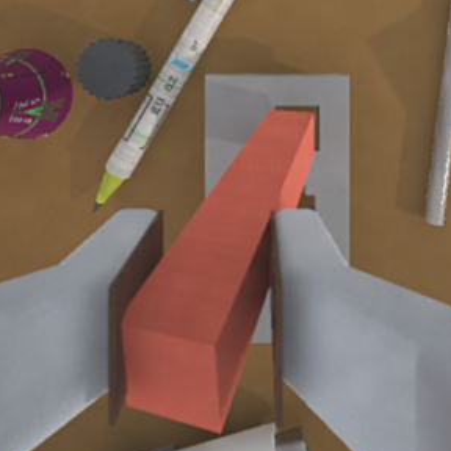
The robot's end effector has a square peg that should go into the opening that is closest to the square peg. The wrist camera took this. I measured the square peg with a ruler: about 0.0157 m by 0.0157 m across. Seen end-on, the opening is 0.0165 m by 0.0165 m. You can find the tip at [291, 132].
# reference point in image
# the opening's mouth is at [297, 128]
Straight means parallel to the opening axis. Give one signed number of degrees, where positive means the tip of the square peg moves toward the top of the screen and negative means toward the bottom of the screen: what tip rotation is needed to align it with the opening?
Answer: -13
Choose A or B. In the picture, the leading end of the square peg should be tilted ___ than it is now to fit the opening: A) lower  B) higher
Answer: A
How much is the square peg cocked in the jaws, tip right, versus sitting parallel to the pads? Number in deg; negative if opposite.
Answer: 16
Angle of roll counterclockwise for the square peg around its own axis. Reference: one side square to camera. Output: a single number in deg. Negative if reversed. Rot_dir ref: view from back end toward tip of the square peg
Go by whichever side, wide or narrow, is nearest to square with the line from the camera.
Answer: 25
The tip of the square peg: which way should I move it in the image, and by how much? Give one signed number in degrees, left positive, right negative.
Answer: 16°
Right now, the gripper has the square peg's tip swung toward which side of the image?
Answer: Right
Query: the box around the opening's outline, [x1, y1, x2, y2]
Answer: [274, 105, 319, 151]
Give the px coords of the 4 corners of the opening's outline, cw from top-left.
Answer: [274, 105], [319, 105], [319, 151], [274, 151]
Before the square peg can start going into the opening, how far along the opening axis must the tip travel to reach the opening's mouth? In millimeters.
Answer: Hard to tell from nearly end-on: probably 0 to 17 mm. A side view would settle it.
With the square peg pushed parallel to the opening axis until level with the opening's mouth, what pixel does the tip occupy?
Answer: [290, 130]
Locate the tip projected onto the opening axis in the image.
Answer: [298, 130]
